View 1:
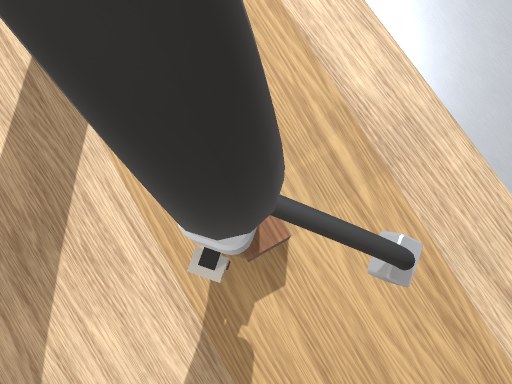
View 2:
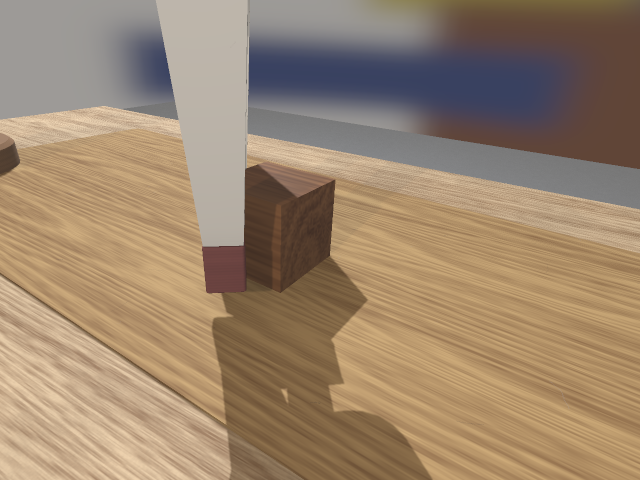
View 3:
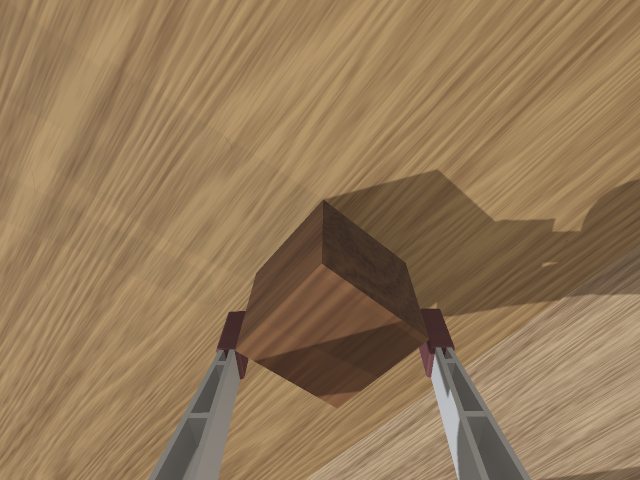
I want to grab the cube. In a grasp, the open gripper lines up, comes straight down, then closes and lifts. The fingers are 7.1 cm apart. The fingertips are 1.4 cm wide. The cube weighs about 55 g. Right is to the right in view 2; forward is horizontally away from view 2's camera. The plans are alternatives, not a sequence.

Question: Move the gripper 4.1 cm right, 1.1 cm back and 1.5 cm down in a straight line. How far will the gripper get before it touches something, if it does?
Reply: About 1.3 cm

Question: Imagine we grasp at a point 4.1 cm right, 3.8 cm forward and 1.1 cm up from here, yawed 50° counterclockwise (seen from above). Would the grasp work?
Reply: No

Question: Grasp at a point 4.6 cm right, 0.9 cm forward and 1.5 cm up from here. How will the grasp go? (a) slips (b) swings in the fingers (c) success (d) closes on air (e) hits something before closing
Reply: a
